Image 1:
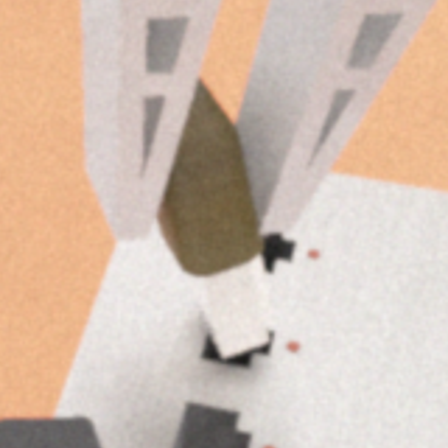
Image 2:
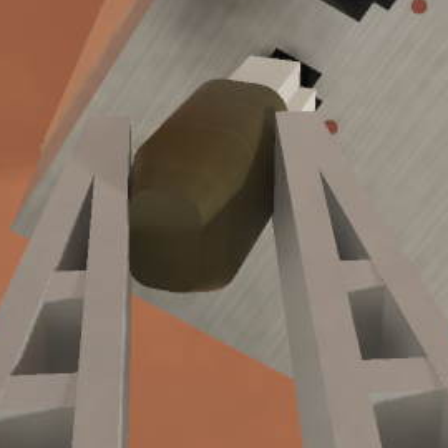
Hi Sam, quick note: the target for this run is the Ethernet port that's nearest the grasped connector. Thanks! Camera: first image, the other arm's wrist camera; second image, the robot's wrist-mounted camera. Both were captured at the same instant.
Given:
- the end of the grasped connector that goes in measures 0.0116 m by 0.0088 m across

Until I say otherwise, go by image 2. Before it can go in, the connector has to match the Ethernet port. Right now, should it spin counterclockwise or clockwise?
clockwise

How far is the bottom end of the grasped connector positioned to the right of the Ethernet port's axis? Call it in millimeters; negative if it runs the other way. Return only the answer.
-0.1

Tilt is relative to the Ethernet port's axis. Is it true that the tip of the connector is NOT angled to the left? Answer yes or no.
yes

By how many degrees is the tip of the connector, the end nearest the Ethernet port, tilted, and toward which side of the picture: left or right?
14° to the right

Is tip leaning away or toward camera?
away

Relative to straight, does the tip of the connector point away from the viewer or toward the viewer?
away

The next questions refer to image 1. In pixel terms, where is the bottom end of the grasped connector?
x=232, y=326

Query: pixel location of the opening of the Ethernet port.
x=232, y=335

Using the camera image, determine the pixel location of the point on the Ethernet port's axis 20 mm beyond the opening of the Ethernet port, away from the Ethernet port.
x=244, y=224

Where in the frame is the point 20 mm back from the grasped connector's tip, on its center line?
x=204, y=211

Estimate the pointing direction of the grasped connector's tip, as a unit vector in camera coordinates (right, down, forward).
[0.27, 0.83, 0.49]

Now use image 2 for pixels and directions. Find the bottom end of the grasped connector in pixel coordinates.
x=273, y=101

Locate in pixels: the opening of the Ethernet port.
x=275, y=95

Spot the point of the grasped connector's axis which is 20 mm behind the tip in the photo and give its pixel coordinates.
x=226, y=161

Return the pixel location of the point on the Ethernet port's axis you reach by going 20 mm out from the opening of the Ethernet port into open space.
x=268, y=180

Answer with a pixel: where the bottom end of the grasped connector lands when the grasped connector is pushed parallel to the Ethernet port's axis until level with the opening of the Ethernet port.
x=274, y=95

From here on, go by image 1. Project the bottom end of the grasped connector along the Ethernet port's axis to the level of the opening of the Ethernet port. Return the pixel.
x=231, y=335
